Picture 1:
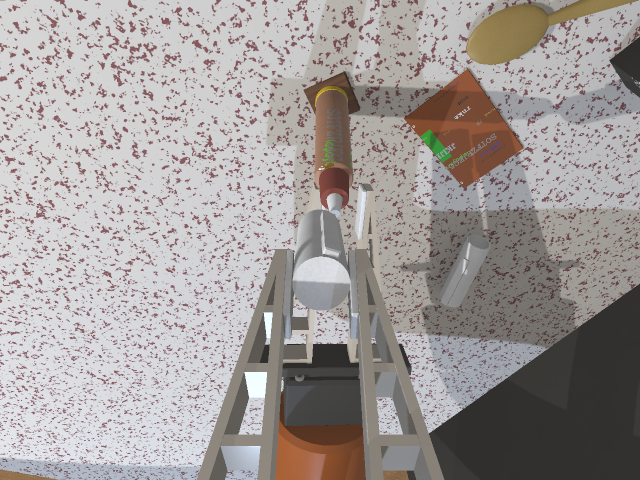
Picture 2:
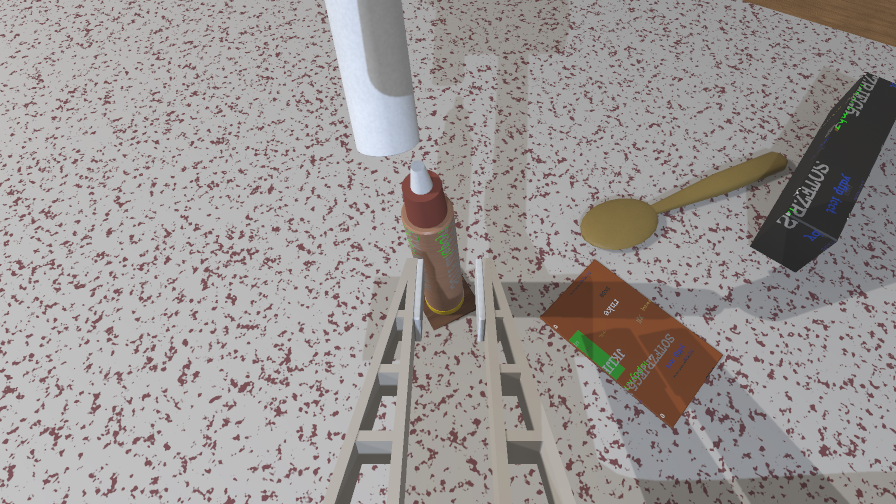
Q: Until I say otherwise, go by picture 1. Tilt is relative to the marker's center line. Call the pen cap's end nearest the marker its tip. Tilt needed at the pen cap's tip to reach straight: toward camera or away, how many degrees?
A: Toward, 26°

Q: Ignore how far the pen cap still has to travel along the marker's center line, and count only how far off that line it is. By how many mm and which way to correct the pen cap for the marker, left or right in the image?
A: 6 mm right

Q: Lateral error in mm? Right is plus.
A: -6 mm
